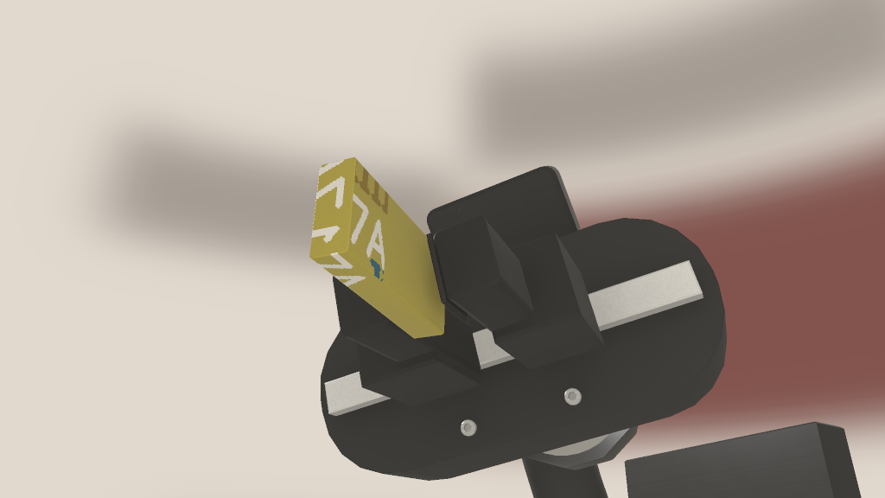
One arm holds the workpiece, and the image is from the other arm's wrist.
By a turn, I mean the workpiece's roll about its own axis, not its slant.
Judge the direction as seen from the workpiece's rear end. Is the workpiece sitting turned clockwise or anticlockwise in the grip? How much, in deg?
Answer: anticlockwise, 11°
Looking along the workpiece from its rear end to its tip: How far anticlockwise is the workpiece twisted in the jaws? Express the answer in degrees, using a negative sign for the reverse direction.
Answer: 11
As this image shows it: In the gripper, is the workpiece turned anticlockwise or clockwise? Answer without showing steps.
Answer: clockwise
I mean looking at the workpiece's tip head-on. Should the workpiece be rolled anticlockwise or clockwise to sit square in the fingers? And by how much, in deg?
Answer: anticlockwise, 11°
